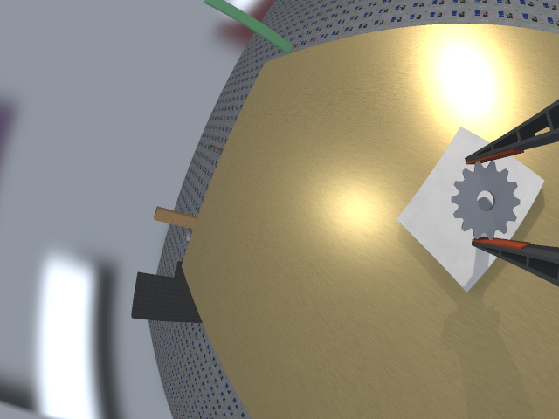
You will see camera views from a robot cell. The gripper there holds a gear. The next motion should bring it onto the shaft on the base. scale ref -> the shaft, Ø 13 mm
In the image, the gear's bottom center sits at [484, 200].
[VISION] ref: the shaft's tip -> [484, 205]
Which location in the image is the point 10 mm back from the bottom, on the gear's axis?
[486, 200]
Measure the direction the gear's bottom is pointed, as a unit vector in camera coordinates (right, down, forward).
[0.69, -0.06, 0.72]
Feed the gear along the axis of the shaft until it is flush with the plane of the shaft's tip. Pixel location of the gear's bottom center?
[484, 204]
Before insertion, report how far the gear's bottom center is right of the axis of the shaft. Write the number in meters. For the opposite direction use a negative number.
0.0008
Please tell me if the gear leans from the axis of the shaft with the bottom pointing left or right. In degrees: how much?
2 deg left
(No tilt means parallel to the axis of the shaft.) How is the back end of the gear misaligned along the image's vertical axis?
Tilted down
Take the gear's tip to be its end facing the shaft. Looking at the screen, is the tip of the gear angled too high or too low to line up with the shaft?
Too high
